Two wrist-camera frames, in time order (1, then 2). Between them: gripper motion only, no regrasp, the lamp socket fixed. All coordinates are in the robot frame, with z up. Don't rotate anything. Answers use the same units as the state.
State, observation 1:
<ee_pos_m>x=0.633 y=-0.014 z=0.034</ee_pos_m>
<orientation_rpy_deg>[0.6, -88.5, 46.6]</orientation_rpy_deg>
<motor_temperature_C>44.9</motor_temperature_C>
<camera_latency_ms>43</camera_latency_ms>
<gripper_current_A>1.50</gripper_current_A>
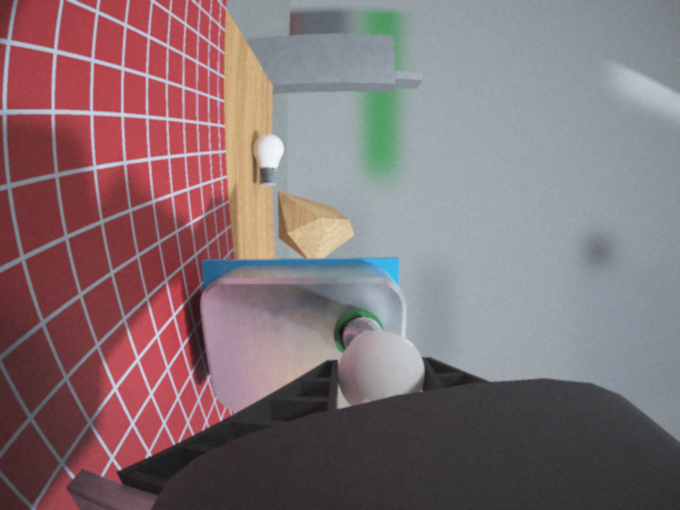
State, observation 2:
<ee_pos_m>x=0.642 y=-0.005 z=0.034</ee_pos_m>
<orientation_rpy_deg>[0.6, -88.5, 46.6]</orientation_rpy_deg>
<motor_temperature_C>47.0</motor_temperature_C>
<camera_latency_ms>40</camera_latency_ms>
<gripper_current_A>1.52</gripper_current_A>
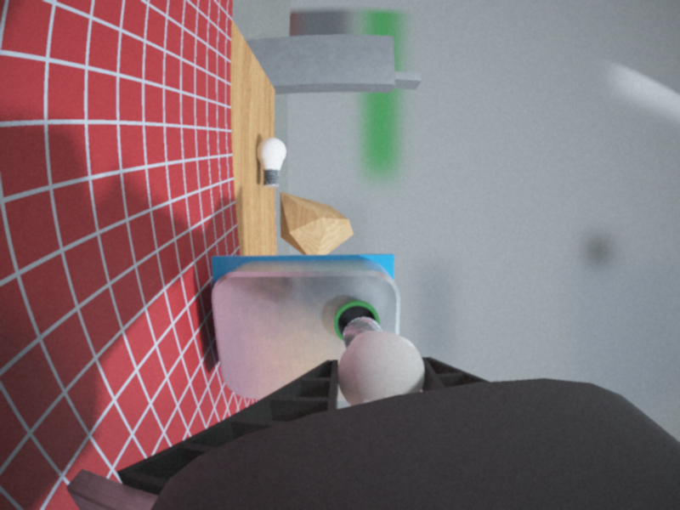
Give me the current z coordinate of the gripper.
0.034 m

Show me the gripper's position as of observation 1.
x=0.633 y=-0.014 z=0.034
